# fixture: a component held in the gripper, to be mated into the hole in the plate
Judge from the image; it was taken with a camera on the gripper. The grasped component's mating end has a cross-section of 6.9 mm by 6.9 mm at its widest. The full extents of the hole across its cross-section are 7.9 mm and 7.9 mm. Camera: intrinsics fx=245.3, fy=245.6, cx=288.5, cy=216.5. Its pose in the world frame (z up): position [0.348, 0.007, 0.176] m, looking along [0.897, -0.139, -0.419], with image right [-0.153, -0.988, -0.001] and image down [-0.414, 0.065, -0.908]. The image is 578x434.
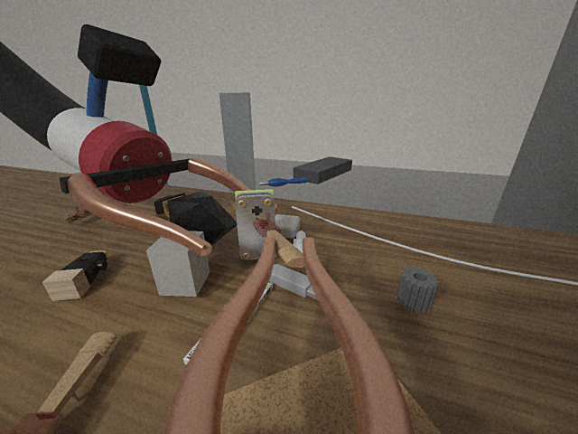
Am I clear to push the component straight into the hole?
Not yet. Swing the component's tail end 16.9° to the left, pivoting on its tip. Turn it 12.1° anticlockwise, as seen from its tail end. Move the component 1 mm to the left and 2 mm nearer to the camera. Then push it straight in.

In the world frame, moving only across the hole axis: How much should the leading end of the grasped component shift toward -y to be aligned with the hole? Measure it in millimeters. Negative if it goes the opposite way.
-1

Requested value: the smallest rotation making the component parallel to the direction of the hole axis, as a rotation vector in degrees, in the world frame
[0, -1, -17]

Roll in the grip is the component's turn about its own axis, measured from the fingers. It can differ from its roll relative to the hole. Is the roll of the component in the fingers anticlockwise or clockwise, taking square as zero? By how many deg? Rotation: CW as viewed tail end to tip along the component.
Hard to tell from this view: somewhere between 22.0° clockwise and 9.0° anticlockwise. I'd look again from closer, or from another side.

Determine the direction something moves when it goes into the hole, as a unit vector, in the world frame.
[1.00, 0.00, 0.00]
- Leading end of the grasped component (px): (259, 219)
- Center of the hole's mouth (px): (257, 210)
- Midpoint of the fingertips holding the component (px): (289, 242)
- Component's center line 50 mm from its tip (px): (285, 249)
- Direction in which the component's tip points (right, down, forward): [-0.43, -0.36, 0.83]
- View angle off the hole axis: 23.1°
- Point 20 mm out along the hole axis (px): (258, 221)
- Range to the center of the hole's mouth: 20.5 cm
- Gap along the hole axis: 12 mm
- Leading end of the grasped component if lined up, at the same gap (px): (257, 216)
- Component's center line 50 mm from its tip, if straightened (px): (262, 254)
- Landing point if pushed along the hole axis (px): (258, 213)
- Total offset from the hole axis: 2 mm
